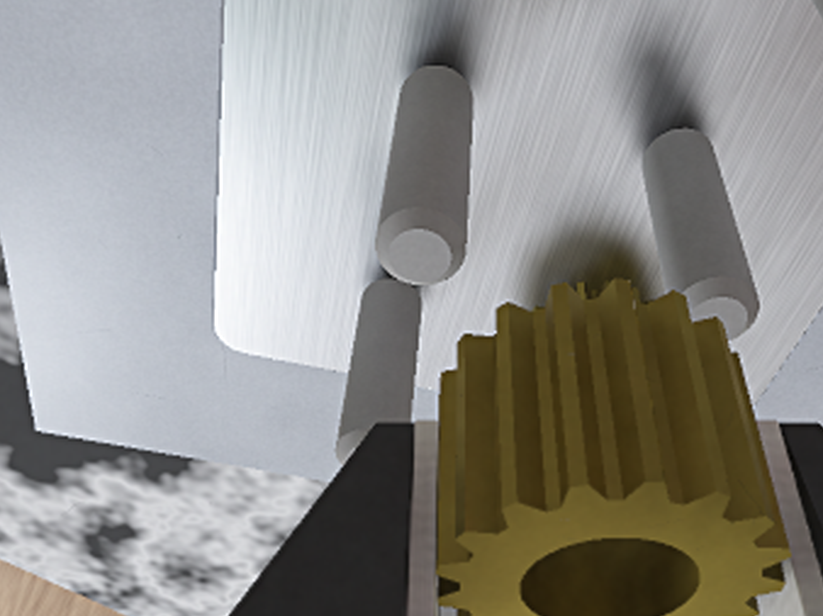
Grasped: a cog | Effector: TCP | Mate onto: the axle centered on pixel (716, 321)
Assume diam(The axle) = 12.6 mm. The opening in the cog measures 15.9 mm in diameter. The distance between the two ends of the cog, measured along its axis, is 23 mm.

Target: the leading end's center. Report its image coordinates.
(587,395)
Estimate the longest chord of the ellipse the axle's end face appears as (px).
63 px
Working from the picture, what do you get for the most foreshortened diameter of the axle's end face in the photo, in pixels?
45 px
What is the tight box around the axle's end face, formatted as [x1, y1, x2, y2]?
[686, 297, 747, 344]
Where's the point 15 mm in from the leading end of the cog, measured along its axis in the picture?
(600,513)
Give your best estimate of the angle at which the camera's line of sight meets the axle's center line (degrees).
41 deg
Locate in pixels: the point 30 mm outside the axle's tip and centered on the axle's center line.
(755,478)
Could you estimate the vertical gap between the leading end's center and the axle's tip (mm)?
34 mm
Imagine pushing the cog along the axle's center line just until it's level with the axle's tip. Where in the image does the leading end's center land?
(571,212)
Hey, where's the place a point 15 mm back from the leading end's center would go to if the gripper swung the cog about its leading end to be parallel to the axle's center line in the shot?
(596,506)
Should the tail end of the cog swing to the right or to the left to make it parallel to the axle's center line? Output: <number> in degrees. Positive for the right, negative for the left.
-1
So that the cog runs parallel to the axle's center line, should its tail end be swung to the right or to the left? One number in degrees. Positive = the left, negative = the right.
1
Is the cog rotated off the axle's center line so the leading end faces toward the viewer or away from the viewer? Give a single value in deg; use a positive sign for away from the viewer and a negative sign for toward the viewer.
-4
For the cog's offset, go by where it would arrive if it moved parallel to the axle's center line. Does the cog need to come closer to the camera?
No.
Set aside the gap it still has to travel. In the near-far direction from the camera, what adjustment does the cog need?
Move it farther from the camera.
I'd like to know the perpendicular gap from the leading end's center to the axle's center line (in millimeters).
28 mm
